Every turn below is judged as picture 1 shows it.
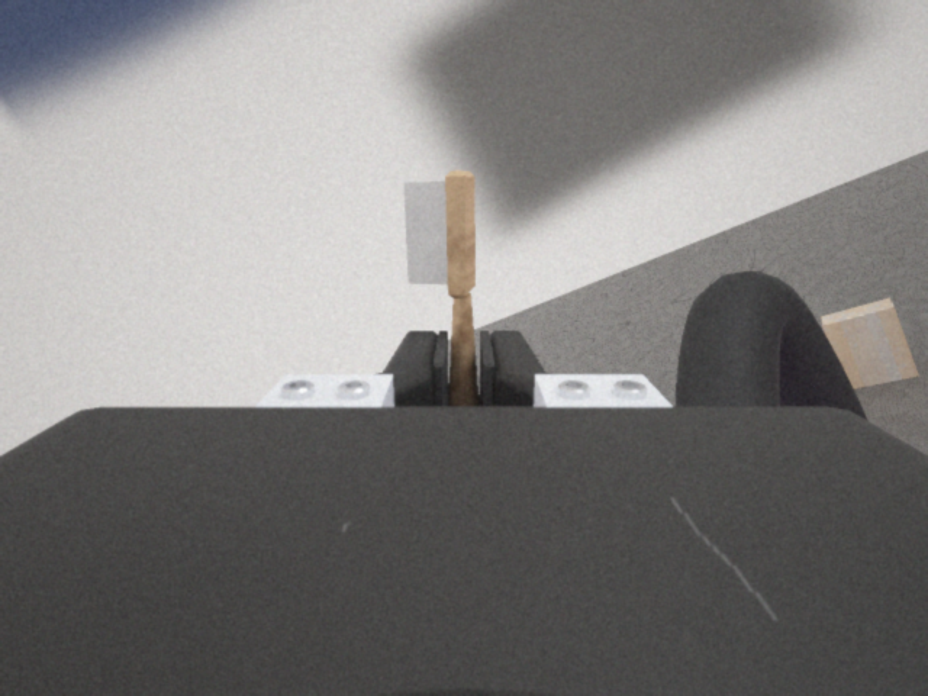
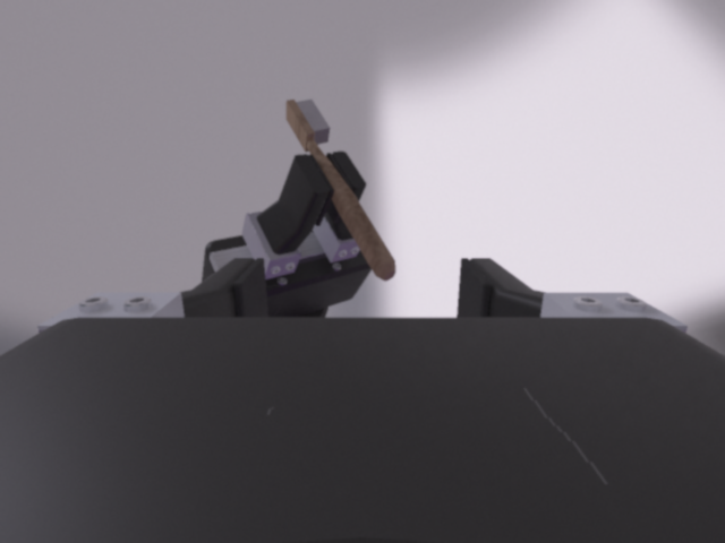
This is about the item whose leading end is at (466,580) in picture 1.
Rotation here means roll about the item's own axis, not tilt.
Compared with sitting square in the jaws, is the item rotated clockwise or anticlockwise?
Clockwise
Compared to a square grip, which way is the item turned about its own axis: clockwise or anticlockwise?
Clockwise
